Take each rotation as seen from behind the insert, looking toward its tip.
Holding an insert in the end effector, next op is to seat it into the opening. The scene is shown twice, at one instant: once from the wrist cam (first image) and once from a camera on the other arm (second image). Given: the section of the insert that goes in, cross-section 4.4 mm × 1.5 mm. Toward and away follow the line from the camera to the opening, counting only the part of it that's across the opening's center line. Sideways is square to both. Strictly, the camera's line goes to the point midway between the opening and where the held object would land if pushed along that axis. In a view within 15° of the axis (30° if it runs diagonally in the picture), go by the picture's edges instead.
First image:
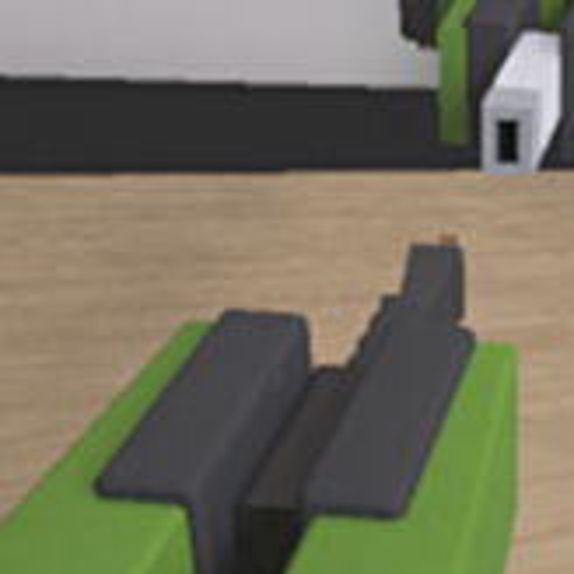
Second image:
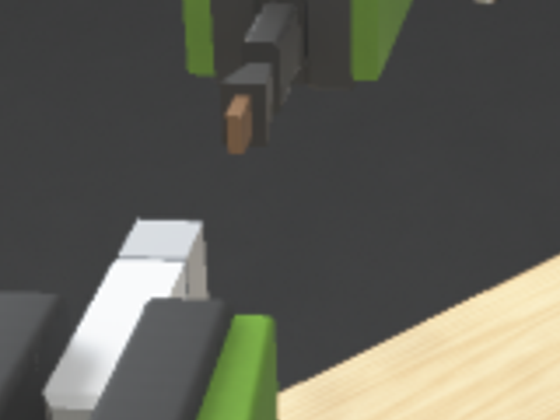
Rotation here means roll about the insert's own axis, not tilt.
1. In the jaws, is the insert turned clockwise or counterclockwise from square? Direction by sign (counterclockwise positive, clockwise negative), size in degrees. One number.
0
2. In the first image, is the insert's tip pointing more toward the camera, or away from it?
away
